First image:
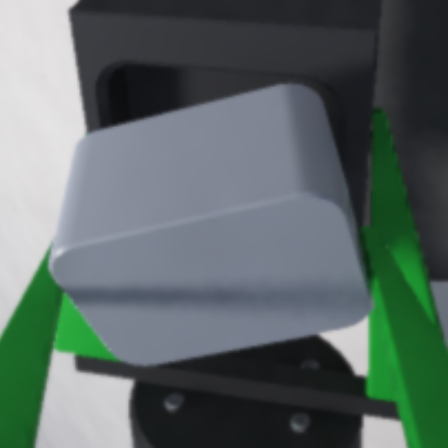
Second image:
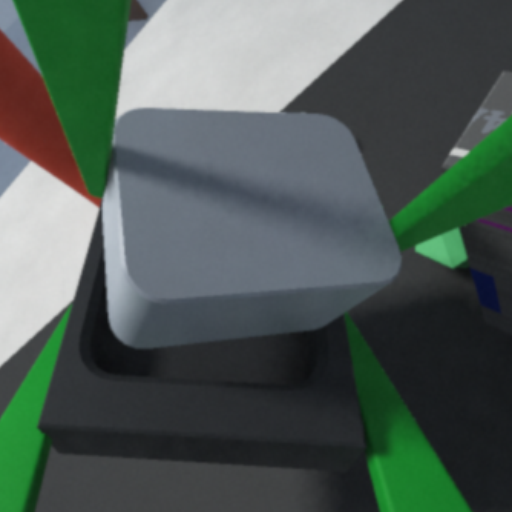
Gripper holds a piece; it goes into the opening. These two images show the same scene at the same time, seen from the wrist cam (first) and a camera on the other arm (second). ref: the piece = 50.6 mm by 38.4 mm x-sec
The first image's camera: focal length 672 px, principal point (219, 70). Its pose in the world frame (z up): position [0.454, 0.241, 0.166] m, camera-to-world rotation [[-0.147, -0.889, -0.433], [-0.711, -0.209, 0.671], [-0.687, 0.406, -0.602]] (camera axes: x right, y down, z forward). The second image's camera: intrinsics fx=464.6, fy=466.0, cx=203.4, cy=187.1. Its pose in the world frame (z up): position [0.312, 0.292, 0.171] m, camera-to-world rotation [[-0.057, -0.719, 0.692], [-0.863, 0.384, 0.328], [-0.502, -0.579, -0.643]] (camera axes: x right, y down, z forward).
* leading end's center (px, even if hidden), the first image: (214, 174)
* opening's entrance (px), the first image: (217, 153)
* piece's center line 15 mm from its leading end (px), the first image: (216, 232)
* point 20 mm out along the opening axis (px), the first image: (192, 210)
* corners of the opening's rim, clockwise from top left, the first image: (99, 65), (338, 86), (330, 238), (118, 208)
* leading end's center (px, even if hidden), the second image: (217, 254)
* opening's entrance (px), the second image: (205, 293)
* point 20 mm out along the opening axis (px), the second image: (205, 244)
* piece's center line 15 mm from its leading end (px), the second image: (236, 223)
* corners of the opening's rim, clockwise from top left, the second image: (115, 225), (305, 233), (323, 382), (80, 369)
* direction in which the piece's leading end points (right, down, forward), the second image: [-0.24, 0.53, 0.81]
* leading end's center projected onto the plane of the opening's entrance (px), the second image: (217, 282)
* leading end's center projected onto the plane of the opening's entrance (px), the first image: (228, 142)
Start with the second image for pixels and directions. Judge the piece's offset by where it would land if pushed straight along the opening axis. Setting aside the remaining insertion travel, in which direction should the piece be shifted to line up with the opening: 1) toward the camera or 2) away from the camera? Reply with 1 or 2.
1
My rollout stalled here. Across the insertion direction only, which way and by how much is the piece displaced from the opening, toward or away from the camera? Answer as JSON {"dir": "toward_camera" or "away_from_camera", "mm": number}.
{"dir": "away_from_camera", "mm": 3}
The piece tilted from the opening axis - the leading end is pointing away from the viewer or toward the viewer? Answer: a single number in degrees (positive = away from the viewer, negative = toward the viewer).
+11
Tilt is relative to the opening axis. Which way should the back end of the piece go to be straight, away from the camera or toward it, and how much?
Away from the camera, 11 degrees.
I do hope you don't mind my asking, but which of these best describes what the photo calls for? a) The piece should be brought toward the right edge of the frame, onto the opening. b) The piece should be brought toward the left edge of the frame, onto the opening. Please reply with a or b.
b
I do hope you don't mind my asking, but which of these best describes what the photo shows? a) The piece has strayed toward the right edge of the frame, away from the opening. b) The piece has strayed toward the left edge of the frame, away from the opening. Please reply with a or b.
a
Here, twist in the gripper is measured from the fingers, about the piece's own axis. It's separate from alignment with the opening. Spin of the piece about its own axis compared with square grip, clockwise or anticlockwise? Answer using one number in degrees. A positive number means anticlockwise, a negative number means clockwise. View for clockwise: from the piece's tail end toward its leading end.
+17
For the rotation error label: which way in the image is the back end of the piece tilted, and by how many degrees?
Right, 14°
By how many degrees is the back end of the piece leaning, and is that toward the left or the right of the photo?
14°, toward the right.
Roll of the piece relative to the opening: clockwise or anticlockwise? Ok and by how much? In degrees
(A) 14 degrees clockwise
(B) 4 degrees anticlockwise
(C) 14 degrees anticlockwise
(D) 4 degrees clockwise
C
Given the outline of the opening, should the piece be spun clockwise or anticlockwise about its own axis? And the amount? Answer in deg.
14 degrees clockwise
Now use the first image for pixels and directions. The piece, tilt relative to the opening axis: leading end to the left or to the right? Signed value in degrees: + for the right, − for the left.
-17
